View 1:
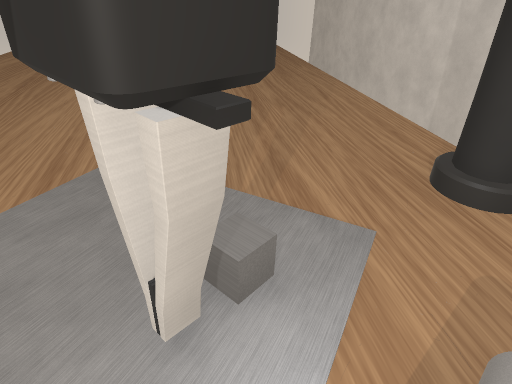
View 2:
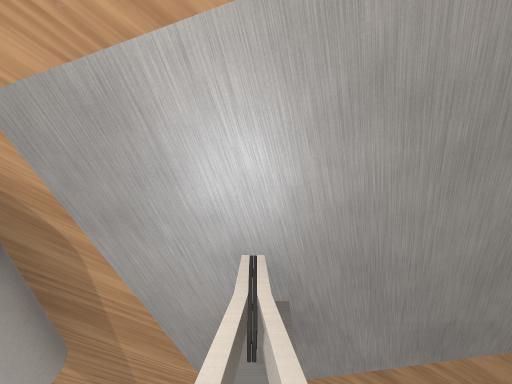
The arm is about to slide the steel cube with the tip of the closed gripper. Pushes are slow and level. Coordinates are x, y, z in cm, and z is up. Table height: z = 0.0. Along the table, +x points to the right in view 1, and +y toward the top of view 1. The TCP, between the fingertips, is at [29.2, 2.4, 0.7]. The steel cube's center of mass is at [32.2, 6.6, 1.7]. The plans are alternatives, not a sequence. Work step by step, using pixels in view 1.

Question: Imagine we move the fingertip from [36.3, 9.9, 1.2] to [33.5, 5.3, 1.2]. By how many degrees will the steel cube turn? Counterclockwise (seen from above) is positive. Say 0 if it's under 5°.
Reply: Center of mass: [237, 255]
Path: [296, 230] to [258, 276]
Looking along the push, its line passes 1.8 cm left of the center of mass.
Pushing on the left turns it clockwise.
Answer: -46

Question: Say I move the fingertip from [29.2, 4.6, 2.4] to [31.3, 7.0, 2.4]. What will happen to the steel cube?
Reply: Center of mass: [237, 255]
Path: [181, 267] to [223, 241]
Looking along the push, its line passes 1.0 cm left of the center of mass.
Pushing on the left turns it clockwise.
Answer: It slides, and turns clockwise by about 20° (seen from above).

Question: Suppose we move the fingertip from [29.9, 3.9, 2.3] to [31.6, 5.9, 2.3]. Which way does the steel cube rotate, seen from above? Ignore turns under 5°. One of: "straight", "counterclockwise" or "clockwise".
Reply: Center of mass: [237, 255]
Path: [192, 279] to [227, 255]
The line of the push goes through the center of mass.
That leaves almost no lever to turn it.
Answer: straight

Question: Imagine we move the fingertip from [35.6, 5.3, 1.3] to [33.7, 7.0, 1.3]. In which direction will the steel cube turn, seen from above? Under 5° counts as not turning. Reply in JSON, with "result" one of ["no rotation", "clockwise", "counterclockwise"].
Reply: Center of mass: [237, 255]
Path: [293, 275] to [261, 255]
Looking along the push, its line passes 1.4 cm right of the center of mass.
Pushing on the right turns it counterclockwise.
Answer: {"result": "counterclockwise"}

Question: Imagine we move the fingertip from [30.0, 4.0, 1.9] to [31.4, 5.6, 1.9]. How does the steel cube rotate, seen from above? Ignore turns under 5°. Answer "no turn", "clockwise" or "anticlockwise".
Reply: Center of mass: [237, 255]
Path: [195, 283] to [223, 263]
The line of the push goes through the center of mass.
That leaves almost no lever to turn it.
Answer: no turn

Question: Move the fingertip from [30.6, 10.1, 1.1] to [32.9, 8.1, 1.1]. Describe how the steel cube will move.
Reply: Center of mass: [237, 255]
Path: [218, 227] to [249, 246]
Looking along the push, its line passes 1.7 cm left of the center of mass.
Pushing on the left turns it clockwise.
Answer: It slides, and turns clockwise by about 25° (seen from above).

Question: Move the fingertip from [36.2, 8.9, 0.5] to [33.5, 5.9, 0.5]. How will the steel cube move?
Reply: Center of mass: [237, 255]
Path: [296, 247] to [257, 277]
Looking along the push, its line passes 1.4 cm left of the center of mass.
Pushing on the left turns it clockwise.
Answer: It slides, and turns clockwise by about 25° (seen from above).
